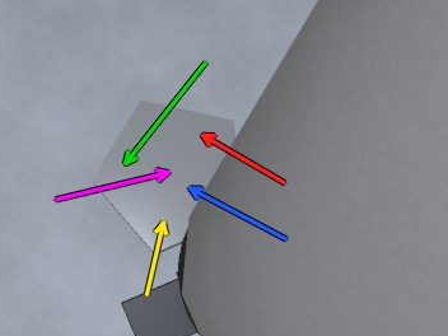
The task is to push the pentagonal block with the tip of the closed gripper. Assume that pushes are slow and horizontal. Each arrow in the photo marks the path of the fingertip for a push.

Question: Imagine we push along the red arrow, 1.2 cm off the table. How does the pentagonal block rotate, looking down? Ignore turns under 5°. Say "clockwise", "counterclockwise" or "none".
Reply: counterclockwise
